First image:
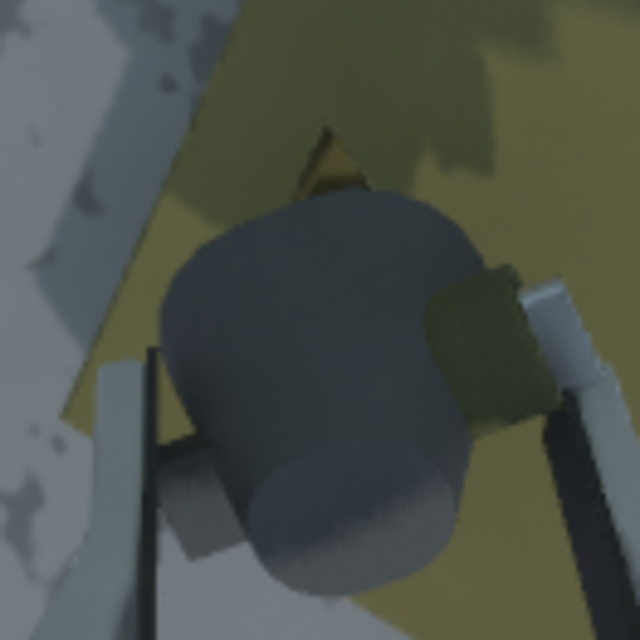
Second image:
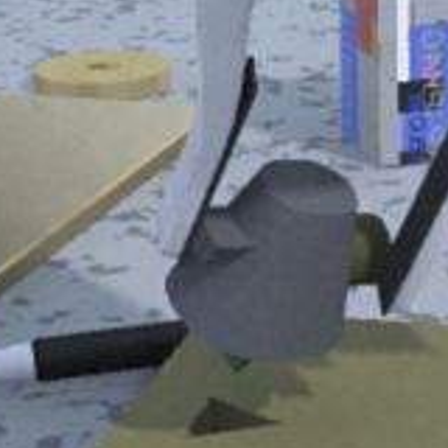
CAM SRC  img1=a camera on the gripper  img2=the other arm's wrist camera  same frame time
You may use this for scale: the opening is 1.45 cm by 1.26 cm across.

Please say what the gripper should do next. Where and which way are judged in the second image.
Tilt the gripped fitting's tail end 21° to the left and 18° further from the camera, pivoting on its tip. Roll it 45° clockwise, as seen from its tail end. Shift the gripped fitting 2.1 mm to the left and 0.9 mm further from the camera. Then slide it straight in.
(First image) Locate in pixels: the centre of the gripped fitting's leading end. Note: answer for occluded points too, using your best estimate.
[321, 270]
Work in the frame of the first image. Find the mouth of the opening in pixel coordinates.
[335, 221]
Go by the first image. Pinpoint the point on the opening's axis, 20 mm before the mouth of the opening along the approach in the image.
[265, 280]
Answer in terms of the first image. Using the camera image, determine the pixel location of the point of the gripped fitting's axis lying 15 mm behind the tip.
[335, 389]
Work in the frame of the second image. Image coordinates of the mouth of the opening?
[225, 418]
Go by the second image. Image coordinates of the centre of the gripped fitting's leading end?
[237, 345]
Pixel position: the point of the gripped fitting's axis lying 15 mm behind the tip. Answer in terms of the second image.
[274, 263]
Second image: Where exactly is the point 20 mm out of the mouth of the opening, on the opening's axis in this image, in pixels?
[219, 286]
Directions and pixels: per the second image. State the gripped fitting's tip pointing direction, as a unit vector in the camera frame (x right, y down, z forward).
[-0.39, 0.78, 0.50]
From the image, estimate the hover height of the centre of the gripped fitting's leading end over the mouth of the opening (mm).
11.4 mm
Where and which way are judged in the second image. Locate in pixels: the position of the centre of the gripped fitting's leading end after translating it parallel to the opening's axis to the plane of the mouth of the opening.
[240, 420]
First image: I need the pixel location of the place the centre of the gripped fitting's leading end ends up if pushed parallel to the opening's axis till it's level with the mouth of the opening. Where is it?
[357, 237]
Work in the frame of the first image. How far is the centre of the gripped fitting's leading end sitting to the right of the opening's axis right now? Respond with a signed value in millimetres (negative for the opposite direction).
2.0
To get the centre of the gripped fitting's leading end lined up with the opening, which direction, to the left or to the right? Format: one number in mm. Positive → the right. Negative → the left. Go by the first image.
-2.0
